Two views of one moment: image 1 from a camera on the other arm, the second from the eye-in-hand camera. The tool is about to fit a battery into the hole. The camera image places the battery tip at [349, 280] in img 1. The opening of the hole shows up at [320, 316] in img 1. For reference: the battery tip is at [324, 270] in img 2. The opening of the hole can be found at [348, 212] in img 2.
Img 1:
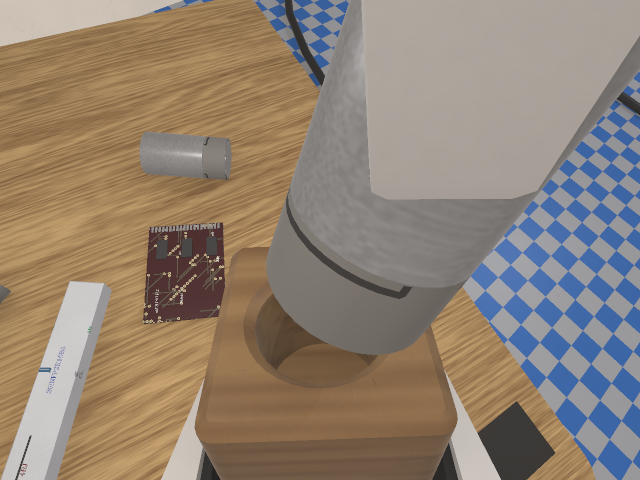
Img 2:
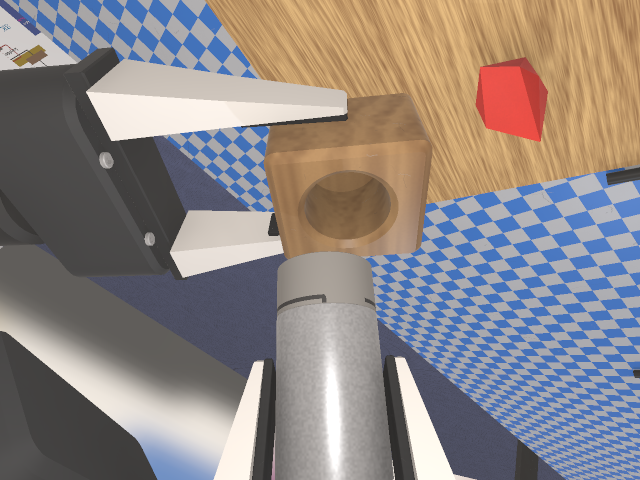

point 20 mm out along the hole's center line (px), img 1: [317, 239]
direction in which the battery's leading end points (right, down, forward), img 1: [-0.31, 0.73, 0.61]
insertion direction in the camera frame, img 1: [0.03, 0.76, 0.65]
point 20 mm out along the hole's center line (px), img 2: [352, 260]
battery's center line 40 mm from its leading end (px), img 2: [332, 431]
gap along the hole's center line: 18 mm
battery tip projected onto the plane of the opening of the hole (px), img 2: [323, 226]
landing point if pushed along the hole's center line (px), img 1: [347, 349]
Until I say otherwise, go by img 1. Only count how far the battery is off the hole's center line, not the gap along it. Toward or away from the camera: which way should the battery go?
Away from the camera
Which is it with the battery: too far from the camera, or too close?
Too close to the camera, 8 mm.
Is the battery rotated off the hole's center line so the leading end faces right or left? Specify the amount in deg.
left, 20°
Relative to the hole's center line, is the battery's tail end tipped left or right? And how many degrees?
right, 20°
